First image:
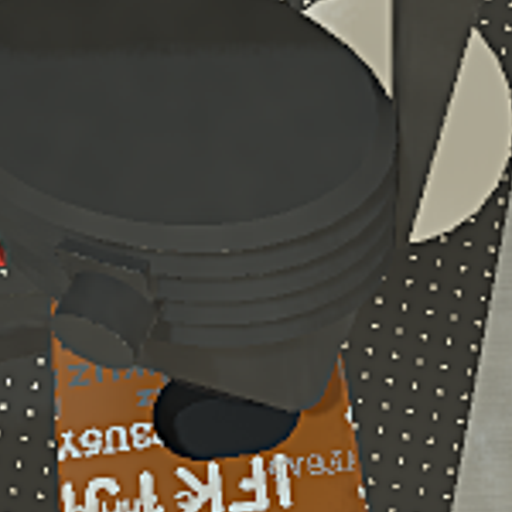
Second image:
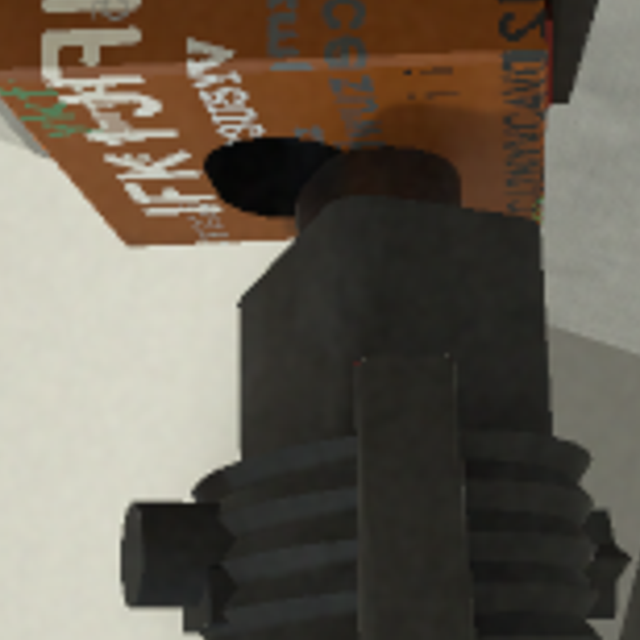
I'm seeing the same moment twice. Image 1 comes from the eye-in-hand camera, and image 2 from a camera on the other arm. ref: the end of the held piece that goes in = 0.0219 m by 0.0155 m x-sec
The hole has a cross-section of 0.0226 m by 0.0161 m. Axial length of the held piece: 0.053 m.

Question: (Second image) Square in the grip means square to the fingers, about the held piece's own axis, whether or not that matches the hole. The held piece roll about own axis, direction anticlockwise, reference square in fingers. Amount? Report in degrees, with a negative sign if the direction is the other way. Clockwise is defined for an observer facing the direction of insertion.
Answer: -21
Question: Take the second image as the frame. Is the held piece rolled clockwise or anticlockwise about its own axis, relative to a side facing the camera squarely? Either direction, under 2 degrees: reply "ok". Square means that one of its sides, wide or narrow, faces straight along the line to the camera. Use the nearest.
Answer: Clockwise
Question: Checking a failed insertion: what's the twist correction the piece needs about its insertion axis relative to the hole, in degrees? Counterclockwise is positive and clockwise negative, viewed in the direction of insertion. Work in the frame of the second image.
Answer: 27°
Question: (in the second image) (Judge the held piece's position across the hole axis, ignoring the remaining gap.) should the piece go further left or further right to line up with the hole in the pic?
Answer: further left
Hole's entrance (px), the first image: (226, 410)
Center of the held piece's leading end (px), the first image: (225, 354)
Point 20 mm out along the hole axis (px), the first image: (207, 336)
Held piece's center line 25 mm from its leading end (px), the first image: (200, 251)
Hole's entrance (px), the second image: (287, 181)
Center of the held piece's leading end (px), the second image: (377, 185)
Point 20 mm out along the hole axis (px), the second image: (291, 360)
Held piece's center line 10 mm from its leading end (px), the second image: (380, 273)
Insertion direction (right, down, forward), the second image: [-0.06, -0.98, 0.19]
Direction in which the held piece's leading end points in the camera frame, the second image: [-0.06, -0.98, 0.19]
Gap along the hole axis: 1 mm
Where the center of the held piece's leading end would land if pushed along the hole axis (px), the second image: (377, 180)
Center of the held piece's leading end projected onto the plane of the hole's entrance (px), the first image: (226, 356)
